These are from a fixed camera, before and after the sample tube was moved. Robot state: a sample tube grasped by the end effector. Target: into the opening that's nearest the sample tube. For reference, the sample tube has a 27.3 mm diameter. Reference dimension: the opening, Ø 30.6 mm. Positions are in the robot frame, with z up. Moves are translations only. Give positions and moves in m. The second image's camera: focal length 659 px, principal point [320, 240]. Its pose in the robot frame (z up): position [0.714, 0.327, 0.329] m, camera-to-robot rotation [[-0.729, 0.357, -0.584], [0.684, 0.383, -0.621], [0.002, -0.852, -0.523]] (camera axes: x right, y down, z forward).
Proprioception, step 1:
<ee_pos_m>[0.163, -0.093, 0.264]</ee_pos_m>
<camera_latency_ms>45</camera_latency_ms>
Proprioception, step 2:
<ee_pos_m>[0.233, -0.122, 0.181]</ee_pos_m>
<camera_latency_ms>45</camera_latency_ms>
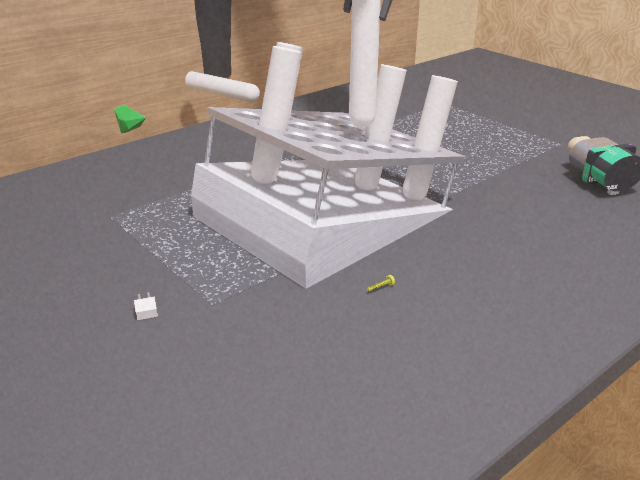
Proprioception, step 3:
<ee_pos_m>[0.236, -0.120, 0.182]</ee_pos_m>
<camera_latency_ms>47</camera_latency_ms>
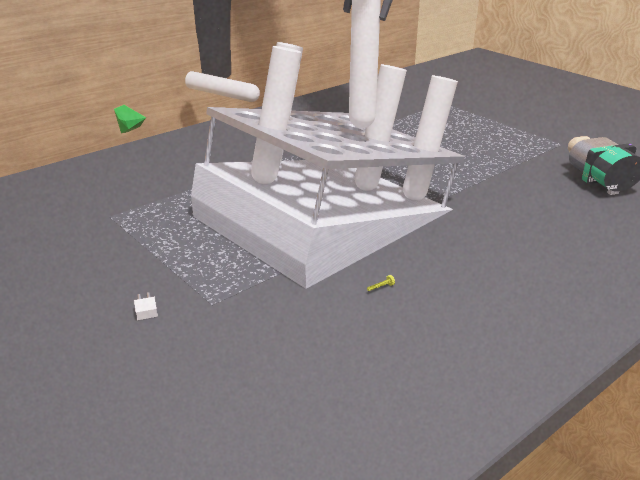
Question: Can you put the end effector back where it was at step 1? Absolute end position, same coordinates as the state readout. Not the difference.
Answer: [0.163, -0.093, 0.264]
